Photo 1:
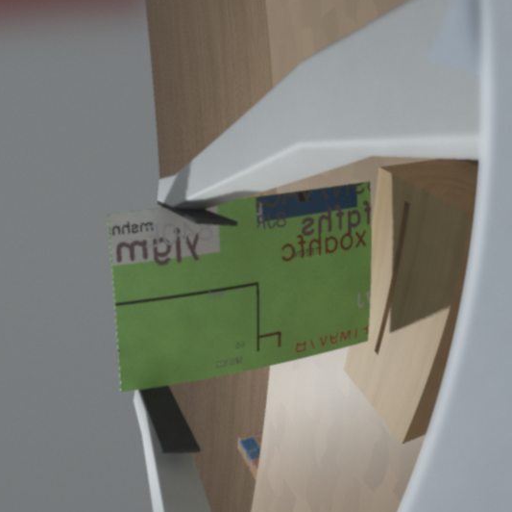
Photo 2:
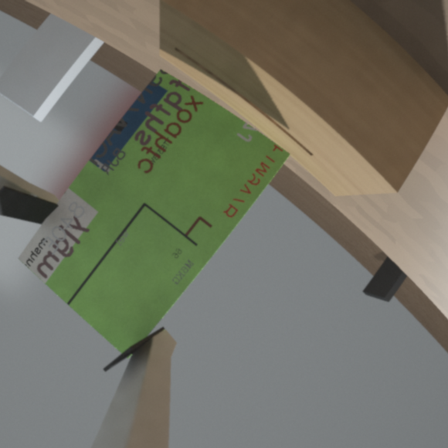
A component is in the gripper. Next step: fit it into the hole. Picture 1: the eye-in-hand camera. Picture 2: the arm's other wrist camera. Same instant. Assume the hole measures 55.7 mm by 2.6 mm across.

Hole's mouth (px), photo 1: x=392, y=283
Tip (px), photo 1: x=371, y=263
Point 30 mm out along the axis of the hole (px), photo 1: x=316, y=301
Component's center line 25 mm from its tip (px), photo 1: x=307, y=277
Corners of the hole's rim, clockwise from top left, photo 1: x=404, y=200, x=409, y=203, x=378, y=355, x=374, y=351
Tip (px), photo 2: x=223, y=107
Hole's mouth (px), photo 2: x=245, y=99
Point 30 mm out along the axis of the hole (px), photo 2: x=190, y=171
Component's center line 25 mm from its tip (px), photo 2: x=179, y=164
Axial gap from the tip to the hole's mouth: 4.4 mm
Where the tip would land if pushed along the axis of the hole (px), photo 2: x=231, y=98
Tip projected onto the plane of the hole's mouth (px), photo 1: x=381, y=261

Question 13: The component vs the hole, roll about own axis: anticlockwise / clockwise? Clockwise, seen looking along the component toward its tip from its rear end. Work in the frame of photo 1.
Anticlockwise

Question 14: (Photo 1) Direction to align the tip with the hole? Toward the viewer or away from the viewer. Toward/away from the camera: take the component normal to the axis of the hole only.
Toward

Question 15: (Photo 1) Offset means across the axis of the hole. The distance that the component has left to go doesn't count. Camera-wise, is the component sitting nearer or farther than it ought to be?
farther

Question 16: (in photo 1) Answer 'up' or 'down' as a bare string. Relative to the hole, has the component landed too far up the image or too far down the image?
up

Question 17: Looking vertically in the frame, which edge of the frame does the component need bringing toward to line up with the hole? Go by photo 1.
The bottom edge

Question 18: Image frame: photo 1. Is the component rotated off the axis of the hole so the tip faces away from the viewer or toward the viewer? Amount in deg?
0°
